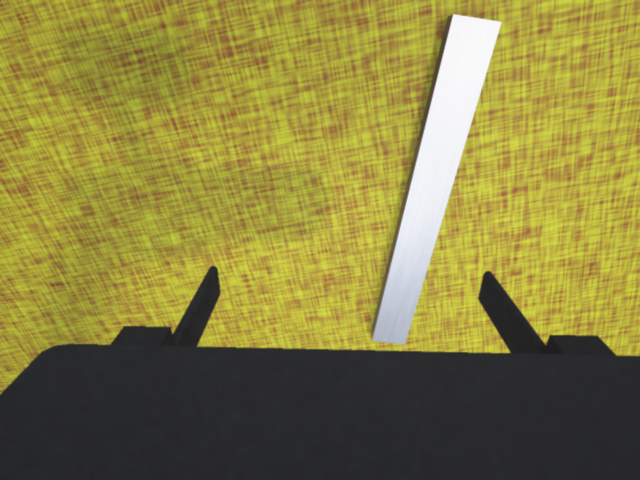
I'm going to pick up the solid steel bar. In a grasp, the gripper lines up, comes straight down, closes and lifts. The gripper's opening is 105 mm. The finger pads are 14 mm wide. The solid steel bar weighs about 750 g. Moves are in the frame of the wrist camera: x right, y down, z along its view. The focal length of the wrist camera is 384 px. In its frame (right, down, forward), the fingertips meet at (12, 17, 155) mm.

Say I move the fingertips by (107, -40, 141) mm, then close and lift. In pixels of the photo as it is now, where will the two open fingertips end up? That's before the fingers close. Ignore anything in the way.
(406, 208) and (543, 211)

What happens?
A finger hits the solid steel bar on the way in.
